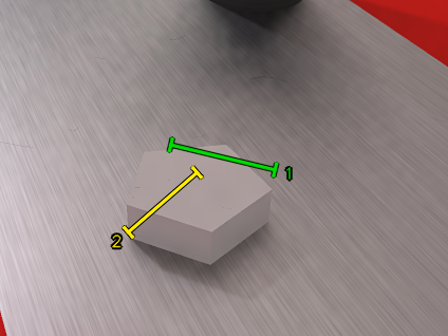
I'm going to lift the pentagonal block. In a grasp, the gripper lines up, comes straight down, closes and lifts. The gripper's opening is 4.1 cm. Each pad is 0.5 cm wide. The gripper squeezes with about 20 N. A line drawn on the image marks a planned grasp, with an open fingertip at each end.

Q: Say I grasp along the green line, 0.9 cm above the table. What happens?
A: It slips out as the fingers close.
